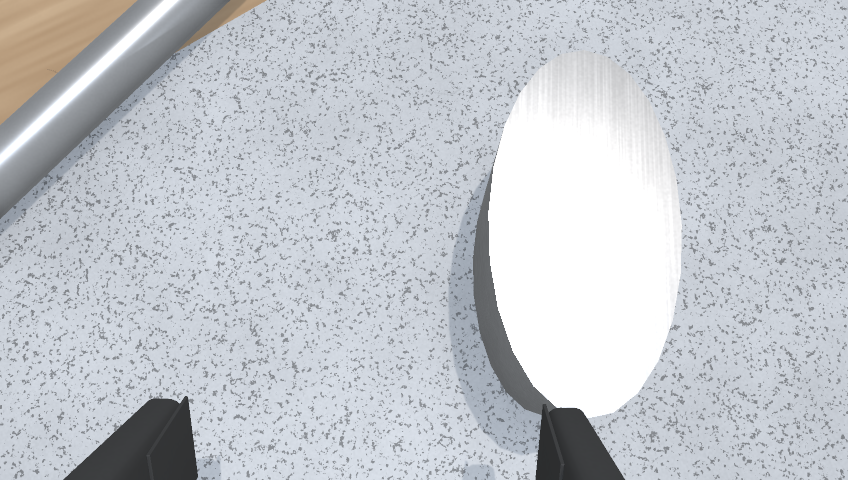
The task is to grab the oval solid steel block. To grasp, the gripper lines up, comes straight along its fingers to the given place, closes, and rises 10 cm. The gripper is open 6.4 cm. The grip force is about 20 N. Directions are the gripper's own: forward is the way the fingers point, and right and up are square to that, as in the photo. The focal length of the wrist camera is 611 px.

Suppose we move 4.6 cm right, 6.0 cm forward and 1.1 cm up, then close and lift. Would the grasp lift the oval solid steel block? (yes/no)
yes

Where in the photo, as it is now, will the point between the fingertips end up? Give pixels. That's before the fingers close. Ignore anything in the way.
(554, 270)

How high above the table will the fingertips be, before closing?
1.2 cm

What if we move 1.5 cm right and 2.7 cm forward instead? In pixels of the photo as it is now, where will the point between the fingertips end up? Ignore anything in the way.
(445, 364)

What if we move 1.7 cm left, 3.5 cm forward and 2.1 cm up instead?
(304, 263)
